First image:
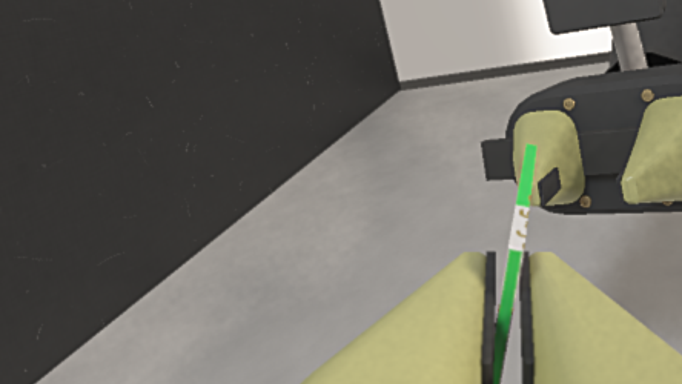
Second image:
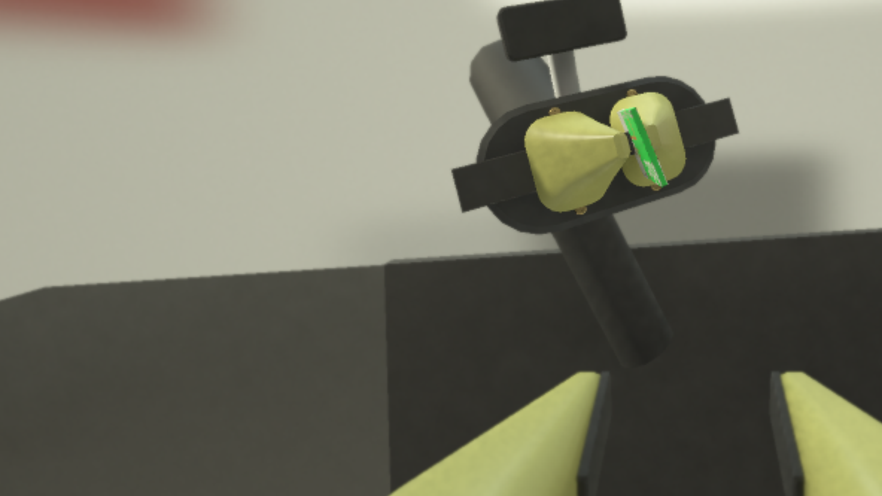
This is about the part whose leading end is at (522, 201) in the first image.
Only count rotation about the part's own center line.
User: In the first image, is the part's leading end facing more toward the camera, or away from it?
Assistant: away
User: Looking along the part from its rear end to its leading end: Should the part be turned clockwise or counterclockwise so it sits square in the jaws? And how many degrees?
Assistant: counterclockwise, 9 degrees
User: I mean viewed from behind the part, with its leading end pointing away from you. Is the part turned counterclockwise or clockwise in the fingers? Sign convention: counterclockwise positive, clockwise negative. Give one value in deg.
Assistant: -9
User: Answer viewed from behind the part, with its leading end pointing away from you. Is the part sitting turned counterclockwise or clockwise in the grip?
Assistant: clockwise
